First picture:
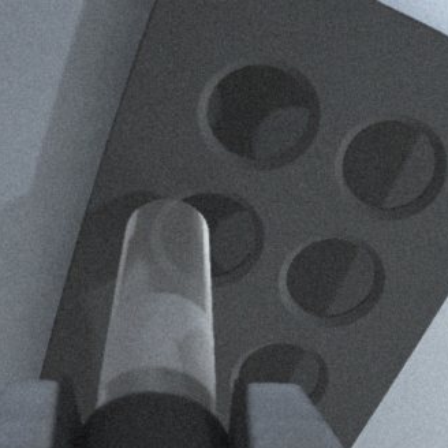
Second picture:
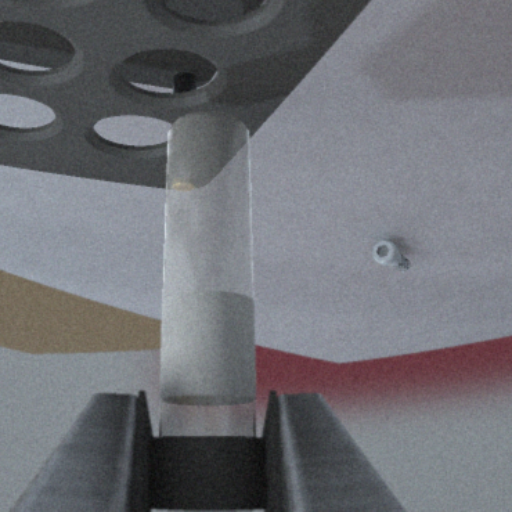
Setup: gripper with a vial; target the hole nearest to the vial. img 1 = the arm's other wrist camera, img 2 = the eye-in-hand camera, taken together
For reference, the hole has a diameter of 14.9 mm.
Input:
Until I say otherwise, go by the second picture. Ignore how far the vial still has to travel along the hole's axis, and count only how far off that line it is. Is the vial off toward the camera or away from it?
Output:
away
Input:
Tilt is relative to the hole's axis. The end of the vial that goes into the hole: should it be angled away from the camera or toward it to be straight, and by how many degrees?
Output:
Toward the camera, 3°
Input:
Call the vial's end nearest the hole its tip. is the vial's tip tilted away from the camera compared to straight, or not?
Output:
yes
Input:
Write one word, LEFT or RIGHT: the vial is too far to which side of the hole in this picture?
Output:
RIGHT
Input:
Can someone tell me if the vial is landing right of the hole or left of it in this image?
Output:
It's landing right of it.
